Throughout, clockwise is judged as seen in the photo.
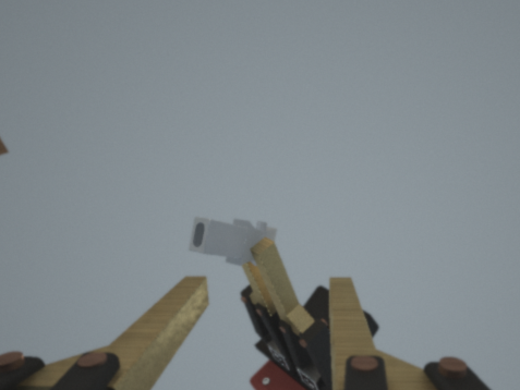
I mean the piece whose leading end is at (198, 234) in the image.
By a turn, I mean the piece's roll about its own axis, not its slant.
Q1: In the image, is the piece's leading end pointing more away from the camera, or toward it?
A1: toward

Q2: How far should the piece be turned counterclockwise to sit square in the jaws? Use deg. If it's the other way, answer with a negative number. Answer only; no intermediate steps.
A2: -12.6

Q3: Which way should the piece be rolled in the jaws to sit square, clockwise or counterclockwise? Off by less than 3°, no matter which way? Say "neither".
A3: clockwise
